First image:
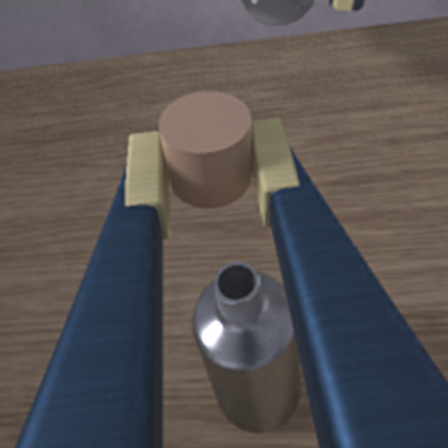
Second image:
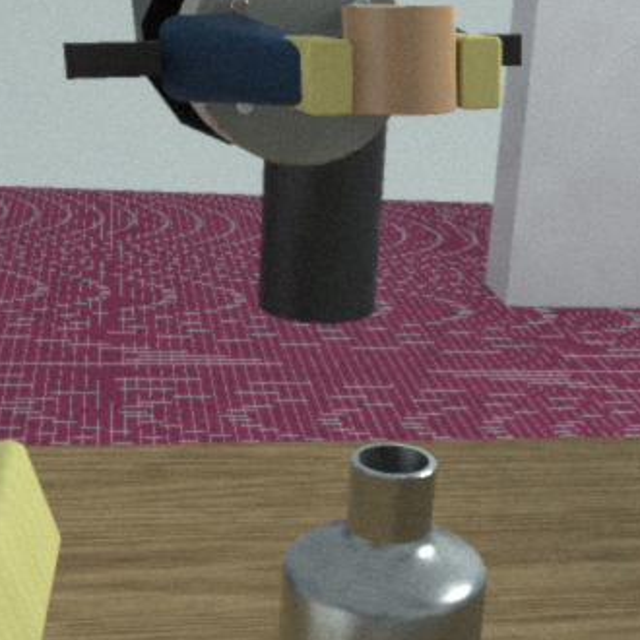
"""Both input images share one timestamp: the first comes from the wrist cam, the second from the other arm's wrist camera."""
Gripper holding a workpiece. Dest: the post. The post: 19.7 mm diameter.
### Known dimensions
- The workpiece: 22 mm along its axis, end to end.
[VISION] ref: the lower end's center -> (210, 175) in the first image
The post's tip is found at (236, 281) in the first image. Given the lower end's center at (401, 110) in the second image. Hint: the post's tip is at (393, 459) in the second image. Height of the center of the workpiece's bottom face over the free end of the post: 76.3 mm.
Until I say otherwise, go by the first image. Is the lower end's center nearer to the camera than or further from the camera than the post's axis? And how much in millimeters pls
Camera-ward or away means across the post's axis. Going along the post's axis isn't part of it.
13.6 mm nearer
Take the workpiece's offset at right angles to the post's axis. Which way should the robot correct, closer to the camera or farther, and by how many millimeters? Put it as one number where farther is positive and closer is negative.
+13.6 mm
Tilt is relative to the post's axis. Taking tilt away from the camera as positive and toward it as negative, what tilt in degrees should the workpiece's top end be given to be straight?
+5°
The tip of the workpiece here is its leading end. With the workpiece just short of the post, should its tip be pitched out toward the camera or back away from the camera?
Out toward the camera
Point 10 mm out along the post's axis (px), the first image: (233, 267)
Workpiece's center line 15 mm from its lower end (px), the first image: (206, 138)
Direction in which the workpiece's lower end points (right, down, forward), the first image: [0.06, 0.76, 0.65]
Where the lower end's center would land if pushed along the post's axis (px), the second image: (376, 436)
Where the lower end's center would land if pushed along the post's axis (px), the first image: (240, 312)
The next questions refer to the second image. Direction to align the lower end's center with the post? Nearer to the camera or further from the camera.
Nearer
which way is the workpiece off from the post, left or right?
left
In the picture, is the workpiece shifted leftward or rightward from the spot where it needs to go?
It's shifted leftward.
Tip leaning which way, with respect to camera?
Toward the camera.
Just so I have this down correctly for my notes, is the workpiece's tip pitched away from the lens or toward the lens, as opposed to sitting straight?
Toward
